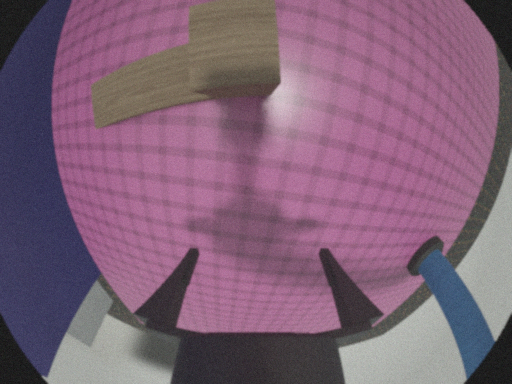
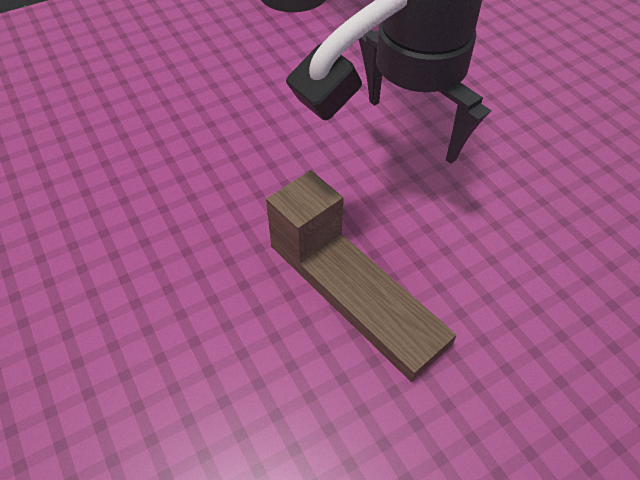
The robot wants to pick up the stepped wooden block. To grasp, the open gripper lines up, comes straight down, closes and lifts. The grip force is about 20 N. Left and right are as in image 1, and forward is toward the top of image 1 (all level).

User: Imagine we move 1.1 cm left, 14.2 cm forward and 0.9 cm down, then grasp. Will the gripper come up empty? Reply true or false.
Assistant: false
